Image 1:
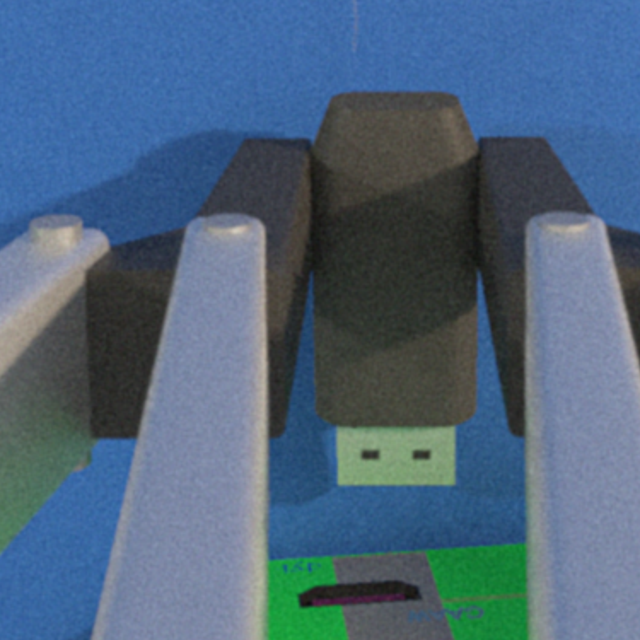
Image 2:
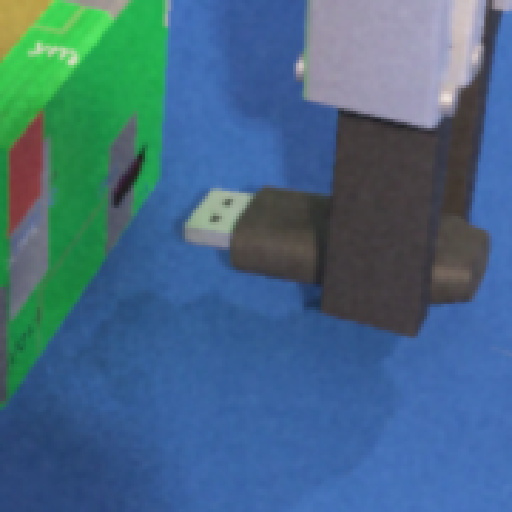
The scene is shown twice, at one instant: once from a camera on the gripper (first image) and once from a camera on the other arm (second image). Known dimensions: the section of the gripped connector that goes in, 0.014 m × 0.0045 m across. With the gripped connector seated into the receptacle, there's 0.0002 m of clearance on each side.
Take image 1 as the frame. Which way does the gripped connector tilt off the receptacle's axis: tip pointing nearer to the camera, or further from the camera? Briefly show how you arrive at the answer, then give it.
If it were straight, the gripped connector would be seen about 67° from end-on
It's seen about 59° from end-on
Its rear end leans 67 - 59 = 8° nearer to the camera, so its tip points further from the camera
Answer: further
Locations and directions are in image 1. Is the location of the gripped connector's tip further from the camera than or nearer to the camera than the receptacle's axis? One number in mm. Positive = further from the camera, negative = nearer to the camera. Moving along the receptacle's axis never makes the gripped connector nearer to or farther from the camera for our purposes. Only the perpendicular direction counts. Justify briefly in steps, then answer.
Image 1: tip at [396, 476], receptacle at [358, 593]
Image 2: tip at [198, 218], receptacle at [129, 179]
Let g be the gap along the axis, d the offset away from image 1's camera, and s the offset to the right in image 1
s ≈ 4.7 mm
In image 1 it looks 13.3 mm out along the axis: 0.89 g + 0.46 d - 0.01 s = 13.3
In image 2 it looks 3.2 mm across the axis (down is positive): 0.85 d + 0.53 s = 3.2
Solving: g = 14.6 mm, d = 0.8 mm
Answer: 0.8
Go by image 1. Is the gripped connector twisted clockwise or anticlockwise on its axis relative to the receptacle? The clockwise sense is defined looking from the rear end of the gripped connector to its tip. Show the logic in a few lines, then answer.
Across its tip, its midline runs from [338, 476] to [453, 476]
Matched to the receptacle, that would run from [338, 480] to [452, 472]
So it's rolled about 7° clockwise
Answer: clockwise
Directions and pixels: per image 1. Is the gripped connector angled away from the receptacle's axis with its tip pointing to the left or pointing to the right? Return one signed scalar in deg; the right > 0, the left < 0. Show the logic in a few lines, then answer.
Tip at [396, 476]
30 mm back along its center line: [395, 246]
If it were straight, that would be at [393, 236]
The difference has a component of 1.3 px to the right
At about 8.5 px/mm, that's 1.3 / 8.5 = 0.2 mm
Its rear end leans asin(0.2 / 30) = 0° that way
Answer: 0
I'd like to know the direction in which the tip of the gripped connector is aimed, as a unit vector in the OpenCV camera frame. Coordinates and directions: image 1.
[0.01, 0.96, 0.26]
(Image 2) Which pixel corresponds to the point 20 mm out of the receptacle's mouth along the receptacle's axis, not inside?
[237, 209]
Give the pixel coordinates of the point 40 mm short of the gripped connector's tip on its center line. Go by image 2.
[431, 258]
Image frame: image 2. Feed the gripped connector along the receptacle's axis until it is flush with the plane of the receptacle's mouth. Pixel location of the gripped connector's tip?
[118, 195]
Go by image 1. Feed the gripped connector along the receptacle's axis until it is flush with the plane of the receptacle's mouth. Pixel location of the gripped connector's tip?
[397, 589]
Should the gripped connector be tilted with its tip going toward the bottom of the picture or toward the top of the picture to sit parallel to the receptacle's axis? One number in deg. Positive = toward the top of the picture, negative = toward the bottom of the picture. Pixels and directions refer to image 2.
6
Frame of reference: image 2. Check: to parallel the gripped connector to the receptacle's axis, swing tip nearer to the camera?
yes
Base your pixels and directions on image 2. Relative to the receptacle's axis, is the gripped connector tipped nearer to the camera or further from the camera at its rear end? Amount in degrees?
nearer, 4 deg
